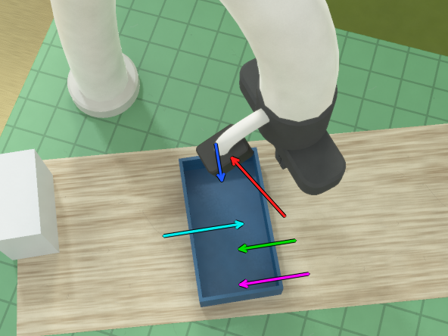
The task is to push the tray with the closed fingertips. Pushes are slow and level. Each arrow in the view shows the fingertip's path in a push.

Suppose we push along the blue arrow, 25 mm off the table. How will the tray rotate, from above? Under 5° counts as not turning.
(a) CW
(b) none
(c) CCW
b
